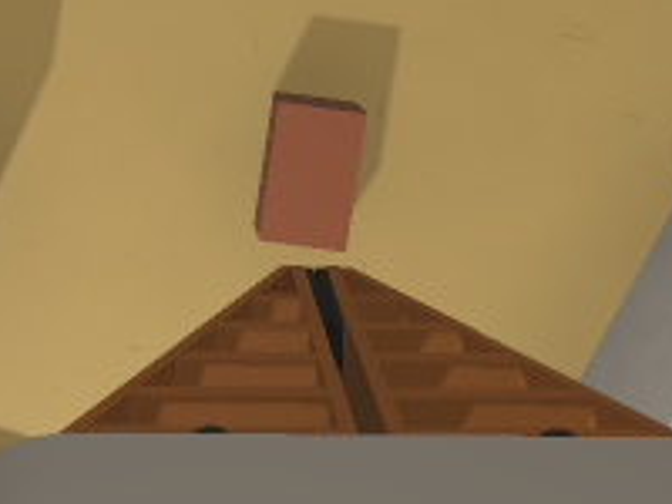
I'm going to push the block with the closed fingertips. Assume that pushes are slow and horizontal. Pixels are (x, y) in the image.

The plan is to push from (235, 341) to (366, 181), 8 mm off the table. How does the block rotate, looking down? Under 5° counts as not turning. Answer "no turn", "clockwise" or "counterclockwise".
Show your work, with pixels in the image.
In the image, it goes mostly up.
The center of mass is at (309, 170).
The push's line passes right of the center of mass.
Pushing up, right of the center of mass, turns it counterclockwise.
Answer: counterclockwise
